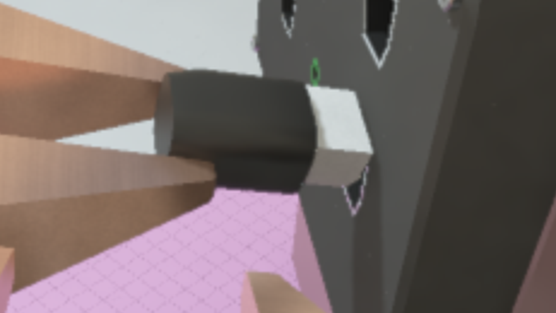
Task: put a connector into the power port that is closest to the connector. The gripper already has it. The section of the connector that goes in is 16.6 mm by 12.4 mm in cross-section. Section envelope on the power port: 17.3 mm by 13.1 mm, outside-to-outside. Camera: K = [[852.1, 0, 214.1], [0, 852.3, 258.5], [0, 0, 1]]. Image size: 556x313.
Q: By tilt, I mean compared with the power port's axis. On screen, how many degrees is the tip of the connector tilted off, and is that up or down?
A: 8°, down

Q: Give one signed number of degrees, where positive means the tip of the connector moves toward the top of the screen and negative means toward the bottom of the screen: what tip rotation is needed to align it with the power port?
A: 8

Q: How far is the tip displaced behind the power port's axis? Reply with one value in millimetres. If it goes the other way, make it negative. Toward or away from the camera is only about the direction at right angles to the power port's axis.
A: -10.5

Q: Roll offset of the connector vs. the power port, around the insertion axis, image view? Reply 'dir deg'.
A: cw 11

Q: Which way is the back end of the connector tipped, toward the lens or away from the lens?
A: Toward the lens

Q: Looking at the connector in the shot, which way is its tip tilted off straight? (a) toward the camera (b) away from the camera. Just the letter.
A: b

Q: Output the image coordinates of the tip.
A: [352, 144]

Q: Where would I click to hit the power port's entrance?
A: [351, 169]

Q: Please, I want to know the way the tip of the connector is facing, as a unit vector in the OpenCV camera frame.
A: [0.96, 0.06, 0.26]

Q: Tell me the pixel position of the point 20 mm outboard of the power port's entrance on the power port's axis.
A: [257, 173]

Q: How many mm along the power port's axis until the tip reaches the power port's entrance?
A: 2.6 mm

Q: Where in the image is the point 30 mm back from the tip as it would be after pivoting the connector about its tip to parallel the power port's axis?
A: [199, 150]

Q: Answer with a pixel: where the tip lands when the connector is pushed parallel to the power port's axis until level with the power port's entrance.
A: [365, 143]
